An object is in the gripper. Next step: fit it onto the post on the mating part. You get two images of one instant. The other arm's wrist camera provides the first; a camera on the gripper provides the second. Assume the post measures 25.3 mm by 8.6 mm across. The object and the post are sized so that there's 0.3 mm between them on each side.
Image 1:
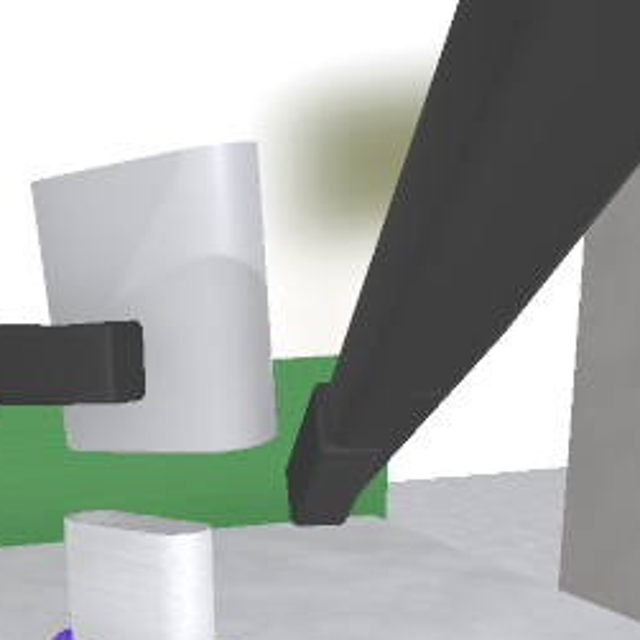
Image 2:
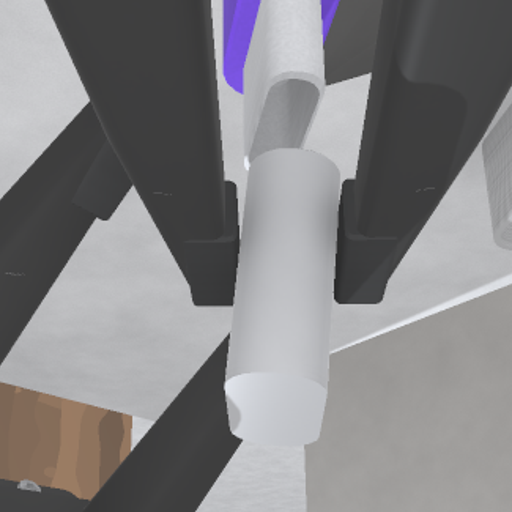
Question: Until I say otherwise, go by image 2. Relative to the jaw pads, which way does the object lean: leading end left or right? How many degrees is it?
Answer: Right, 6 degrees

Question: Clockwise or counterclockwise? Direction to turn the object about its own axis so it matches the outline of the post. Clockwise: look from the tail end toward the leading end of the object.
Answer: Clockwise

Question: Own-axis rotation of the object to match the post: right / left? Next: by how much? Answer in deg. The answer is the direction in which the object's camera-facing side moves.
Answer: Right, 12 degrees

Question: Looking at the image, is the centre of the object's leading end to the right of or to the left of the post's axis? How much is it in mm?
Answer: Right, 1.3 mm

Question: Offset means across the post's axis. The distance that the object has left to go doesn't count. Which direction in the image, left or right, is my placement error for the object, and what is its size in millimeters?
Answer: Right, 1.3 mm

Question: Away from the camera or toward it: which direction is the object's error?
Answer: Away from the camera.

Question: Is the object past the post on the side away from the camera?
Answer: Yes

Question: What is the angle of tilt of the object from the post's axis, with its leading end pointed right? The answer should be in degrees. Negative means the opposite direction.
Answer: 6

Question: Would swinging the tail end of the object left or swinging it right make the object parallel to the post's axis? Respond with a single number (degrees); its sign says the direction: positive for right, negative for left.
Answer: 6

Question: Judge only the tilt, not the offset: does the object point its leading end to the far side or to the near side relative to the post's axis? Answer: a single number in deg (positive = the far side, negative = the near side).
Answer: 1

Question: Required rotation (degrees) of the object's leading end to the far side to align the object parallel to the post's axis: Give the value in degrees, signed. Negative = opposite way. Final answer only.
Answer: -1

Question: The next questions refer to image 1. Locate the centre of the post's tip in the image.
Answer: (134, 521)

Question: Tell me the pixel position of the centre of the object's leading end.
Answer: (168, 441)

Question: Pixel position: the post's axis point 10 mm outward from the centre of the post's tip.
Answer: (130, 448)

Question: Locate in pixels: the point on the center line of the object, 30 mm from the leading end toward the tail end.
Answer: (141, 195)

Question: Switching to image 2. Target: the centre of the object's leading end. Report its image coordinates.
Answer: (292, 208)

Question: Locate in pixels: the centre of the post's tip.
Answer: (281, 129)

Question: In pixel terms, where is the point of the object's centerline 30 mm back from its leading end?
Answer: (277, 390)

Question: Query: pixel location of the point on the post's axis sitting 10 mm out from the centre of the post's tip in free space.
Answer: (283, 184)

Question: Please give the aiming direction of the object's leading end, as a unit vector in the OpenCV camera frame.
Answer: [0.09, -0.93, 0.37]

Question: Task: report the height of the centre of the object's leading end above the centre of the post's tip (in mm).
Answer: 10.8 mm

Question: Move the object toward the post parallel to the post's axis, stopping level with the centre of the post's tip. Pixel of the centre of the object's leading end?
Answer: (290, 149)

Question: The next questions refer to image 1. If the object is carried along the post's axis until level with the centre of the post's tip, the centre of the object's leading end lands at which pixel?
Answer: (171, 522)

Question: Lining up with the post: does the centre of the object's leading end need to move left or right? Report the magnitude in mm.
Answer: Left, 5.0 mm
